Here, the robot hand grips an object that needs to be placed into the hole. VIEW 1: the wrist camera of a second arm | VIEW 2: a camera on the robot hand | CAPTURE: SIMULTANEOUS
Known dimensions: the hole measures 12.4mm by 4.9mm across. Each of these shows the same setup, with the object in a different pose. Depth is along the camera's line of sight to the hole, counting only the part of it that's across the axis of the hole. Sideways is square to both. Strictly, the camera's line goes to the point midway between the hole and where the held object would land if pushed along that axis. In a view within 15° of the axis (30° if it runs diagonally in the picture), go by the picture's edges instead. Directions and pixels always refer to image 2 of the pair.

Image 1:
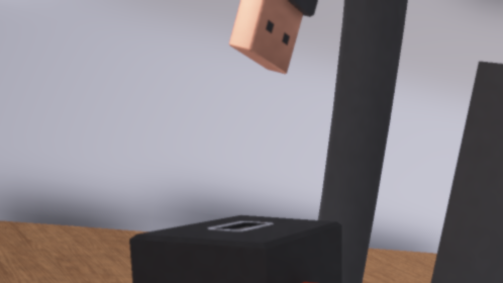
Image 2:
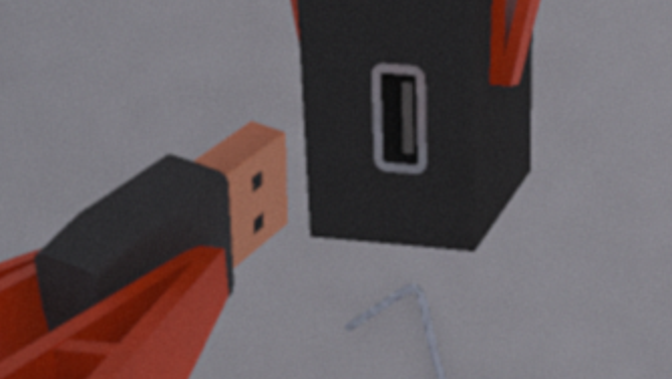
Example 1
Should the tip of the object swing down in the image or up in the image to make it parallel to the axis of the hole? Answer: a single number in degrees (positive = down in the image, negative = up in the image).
10

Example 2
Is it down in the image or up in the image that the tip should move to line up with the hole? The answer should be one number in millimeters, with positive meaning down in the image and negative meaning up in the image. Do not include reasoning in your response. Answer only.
1.9

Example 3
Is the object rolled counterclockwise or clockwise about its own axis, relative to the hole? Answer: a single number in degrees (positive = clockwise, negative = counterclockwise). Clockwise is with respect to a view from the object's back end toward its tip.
8

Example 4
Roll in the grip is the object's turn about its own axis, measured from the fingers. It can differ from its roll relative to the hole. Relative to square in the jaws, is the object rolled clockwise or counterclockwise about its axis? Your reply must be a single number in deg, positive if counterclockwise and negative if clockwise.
-8

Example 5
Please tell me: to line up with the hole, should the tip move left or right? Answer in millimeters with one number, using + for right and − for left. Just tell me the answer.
5.0
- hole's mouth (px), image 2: x=399, y=119
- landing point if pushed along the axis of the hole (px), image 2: x=361, y=104

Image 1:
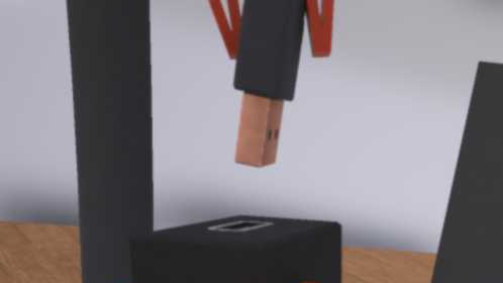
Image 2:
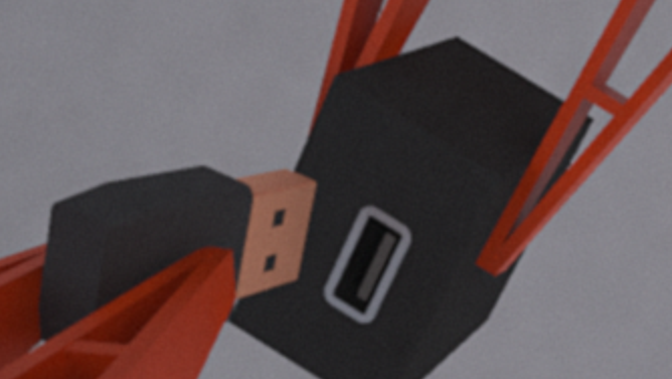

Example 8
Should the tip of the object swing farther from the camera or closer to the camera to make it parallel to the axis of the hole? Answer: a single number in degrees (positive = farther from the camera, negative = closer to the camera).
5

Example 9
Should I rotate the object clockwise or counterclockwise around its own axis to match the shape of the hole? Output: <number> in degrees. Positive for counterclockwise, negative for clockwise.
-13

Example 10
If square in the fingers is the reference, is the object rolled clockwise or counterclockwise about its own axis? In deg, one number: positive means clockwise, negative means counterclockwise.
14

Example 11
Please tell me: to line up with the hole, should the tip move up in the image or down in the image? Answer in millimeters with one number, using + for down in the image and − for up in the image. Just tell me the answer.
8.5
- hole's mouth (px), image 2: x=367, y=265
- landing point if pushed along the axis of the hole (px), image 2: x=343, y=197

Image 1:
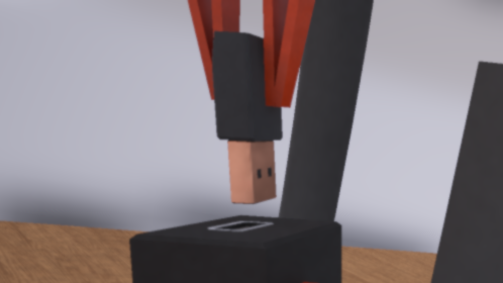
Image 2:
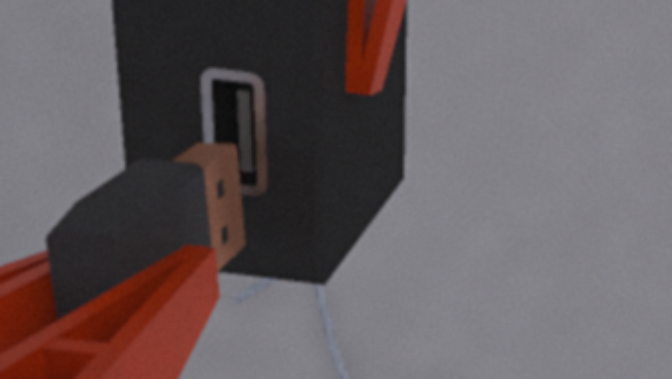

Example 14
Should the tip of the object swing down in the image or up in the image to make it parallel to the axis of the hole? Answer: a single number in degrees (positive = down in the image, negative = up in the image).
-2

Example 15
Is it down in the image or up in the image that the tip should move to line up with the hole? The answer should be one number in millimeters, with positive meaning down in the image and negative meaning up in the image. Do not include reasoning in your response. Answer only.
-5.7

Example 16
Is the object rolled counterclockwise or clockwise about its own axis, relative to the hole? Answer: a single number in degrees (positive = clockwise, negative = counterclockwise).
-4

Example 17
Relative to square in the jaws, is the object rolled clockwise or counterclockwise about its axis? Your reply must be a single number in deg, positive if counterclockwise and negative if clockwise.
0
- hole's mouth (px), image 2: x=234, y=133
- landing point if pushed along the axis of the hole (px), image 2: x=237, y=180

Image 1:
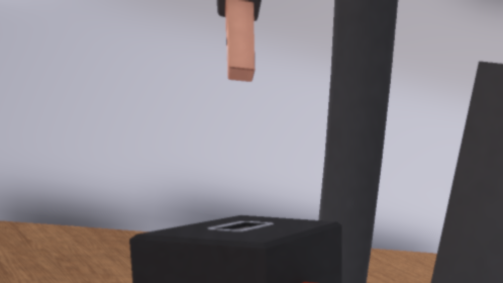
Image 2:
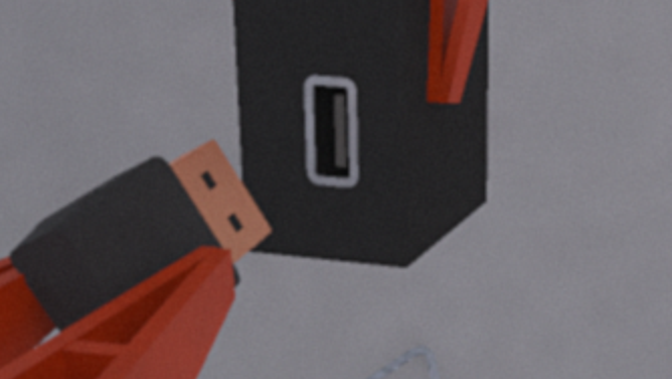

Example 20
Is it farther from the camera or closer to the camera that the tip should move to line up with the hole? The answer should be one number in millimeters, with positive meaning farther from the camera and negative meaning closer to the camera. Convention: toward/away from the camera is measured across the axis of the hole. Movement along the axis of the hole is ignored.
-0.8

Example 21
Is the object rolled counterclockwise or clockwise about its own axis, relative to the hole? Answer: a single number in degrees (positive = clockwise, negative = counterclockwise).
-29

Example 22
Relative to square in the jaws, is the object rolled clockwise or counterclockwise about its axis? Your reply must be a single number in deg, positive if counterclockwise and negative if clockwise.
29

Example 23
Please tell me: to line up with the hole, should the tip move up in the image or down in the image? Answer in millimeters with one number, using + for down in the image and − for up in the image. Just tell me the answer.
-1.3
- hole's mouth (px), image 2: x=331, y=132
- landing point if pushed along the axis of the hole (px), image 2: x=331, y=142

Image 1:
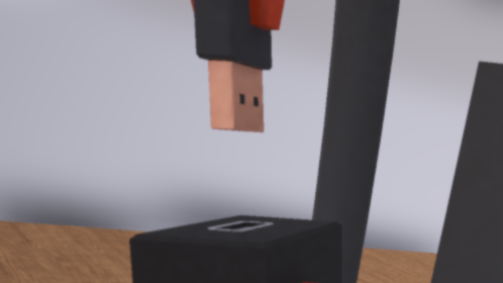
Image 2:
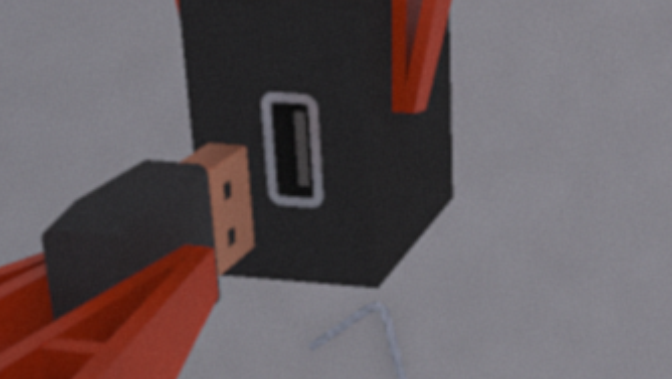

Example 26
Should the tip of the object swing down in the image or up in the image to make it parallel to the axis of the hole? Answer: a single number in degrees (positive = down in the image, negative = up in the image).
0

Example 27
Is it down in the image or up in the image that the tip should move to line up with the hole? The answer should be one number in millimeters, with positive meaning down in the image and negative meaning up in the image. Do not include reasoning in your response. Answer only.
0.0

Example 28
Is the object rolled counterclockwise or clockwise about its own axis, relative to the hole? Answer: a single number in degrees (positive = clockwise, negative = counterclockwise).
0

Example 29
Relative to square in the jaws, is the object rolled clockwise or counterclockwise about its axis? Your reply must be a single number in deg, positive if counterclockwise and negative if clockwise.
0

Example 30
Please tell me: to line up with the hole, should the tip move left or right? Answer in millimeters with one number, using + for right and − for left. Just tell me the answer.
0.0
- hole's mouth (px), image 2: x=292, y=150
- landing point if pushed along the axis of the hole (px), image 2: x=292, y=150
